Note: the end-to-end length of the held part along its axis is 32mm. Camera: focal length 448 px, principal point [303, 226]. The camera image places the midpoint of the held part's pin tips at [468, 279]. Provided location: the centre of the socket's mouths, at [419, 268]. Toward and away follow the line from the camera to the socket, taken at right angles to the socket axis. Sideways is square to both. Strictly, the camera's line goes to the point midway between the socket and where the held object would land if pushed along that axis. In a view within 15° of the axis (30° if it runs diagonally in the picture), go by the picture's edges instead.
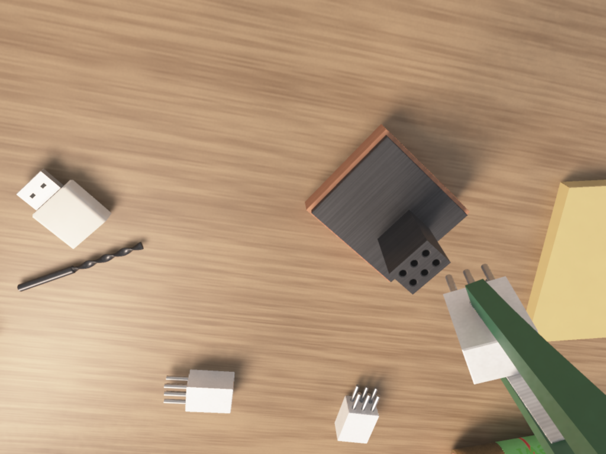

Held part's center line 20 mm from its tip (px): [488, 323]
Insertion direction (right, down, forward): [0.02, -0.38, 0.92]
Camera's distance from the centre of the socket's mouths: 15.4 cm
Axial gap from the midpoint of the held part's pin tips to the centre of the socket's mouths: 19 mm
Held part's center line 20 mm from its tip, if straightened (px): [495, 318]
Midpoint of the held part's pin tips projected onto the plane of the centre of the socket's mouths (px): [450, 251]
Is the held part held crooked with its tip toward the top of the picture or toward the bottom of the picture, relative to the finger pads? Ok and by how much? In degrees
4° up
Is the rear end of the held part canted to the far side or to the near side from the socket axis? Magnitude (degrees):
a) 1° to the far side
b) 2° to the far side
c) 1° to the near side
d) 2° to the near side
b
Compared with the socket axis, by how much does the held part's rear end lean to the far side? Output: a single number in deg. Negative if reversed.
2
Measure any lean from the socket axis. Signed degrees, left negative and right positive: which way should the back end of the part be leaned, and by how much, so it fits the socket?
+5°
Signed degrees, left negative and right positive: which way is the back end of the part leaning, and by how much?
-5°
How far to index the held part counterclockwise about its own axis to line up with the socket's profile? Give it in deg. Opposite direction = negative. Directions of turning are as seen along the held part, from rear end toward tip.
24
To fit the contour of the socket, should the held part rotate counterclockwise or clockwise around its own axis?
Counterclockwise
